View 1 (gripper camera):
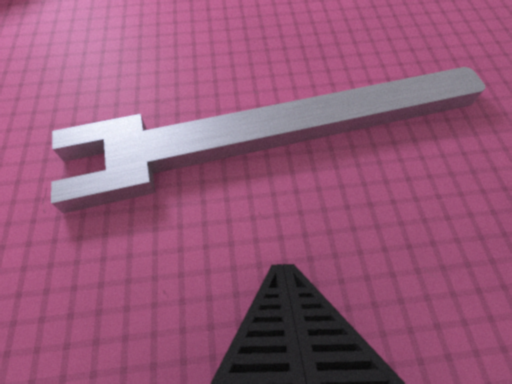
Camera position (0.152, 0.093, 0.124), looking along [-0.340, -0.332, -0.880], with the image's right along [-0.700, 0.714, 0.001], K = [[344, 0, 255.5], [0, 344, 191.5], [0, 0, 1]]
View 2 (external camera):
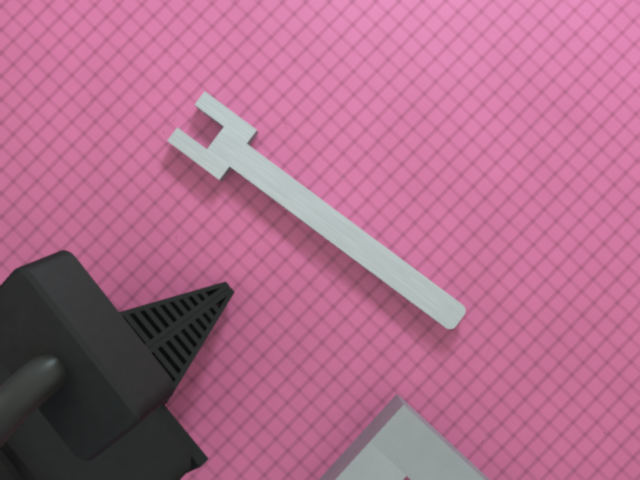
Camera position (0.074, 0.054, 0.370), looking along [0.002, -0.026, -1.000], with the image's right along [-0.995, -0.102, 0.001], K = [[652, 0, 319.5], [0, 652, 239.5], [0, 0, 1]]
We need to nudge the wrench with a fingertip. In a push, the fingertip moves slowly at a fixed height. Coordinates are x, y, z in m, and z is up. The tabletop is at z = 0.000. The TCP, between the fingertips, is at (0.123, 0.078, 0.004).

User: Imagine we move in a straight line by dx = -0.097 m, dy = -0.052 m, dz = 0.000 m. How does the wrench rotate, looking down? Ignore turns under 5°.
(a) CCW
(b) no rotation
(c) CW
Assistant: a

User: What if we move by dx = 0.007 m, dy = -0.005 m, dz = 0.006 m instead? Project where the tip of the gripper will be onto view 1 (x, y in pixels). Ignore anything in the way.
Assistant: (258, 276)
